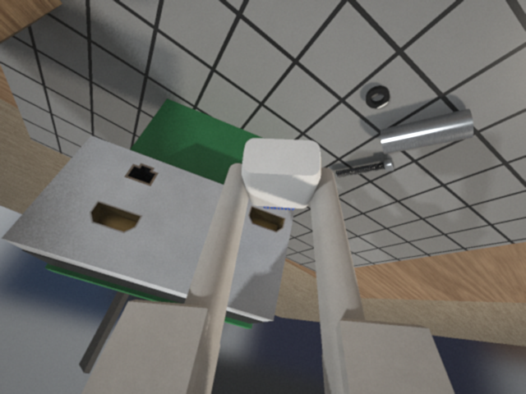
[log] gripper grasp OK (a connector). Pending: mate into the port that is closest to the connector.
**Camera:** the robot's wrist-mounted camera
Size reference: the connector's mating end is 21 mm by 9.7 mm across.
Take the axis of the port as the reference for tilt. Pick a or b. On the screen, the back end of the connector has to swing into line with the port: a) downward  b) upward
b
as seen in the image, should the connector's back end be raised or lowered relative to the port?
it should be raised.
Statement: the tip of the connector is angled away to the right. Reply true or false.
true
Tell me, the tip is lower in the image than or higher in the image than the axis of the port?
higher
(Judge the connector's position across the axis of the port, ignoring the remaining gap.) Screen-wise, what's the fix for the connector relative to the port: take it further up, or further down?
Take it further down on the screen.
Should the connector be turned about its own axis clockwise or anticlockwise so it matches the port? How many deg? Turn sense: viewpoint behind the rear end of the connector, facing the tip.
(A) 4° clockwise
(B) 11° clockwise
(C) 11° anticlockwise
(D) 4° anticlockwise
B
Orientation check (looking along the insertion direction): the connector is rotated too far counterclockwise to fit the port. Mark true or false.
True
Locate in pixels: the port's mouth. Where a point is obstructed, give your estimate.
[266, 220]
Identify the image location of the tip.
[279, 200]
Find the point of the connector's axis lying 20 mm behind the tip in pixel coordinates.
[279, 187]
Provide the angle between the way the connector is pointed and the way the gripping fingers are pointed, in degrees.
60
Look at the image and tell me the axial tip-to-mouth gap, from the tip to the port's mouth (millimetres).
23.0
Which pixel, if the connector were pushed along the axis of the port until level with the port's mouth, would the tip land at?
[265, 217]
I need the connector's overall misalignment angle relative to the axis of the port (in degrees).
22
